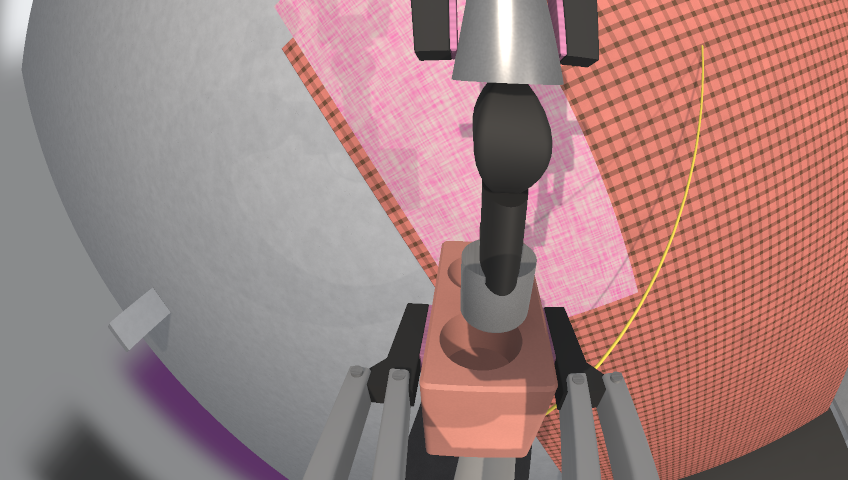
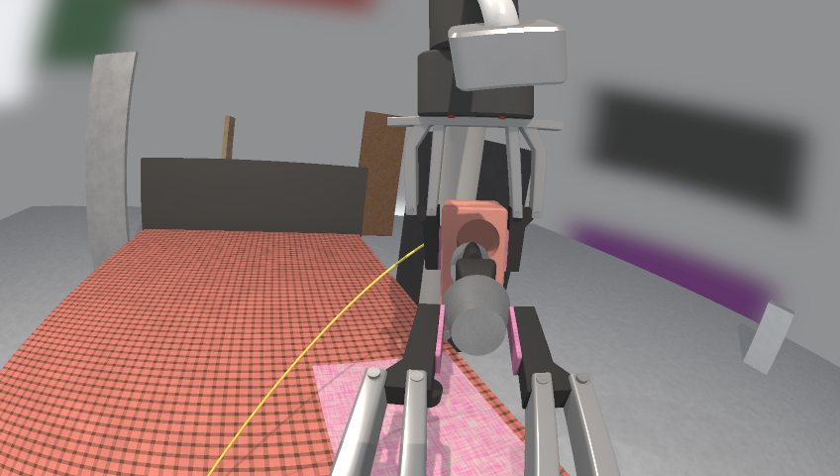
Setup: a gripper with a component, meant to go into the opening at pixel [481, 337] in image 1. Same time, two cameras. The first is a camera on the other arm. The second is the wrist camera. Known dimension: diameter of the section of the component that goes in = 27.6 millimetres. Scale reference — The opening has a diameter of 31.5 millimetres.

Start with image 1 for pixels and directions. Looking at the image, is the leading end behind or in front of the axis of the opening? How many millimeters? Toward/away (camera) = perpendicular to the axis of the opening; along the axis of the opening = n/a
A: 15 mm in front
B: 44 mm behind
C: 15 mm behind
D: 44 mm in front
C
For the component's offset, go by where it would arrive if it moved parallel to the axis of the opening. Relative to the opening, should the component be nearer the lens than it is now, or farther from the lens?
Nearer
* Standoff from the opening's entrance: 2 mm
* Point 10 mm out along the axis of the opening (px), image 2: (479, 243)
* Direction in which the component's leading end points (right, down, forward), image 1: [0.05, 0.86, 0.51]
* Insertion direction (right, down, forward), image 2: [0.12, -0.20, 0.97]
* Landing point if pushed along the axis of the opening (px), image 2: (470, 260)
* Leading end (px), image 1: (493, 309)
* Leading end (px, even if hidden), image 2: (470, 260)
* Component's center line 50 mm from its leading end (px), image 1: (503, 195)
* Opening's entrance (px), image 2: (478, 240)
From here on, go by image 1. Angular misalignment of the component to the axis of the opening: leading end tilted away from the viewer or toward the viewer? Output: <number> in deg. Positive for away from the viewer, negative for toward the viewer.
0.7
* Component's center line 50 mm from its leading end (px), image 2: (473, 282)
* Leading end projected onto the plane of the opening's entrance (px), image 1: (493, 312)
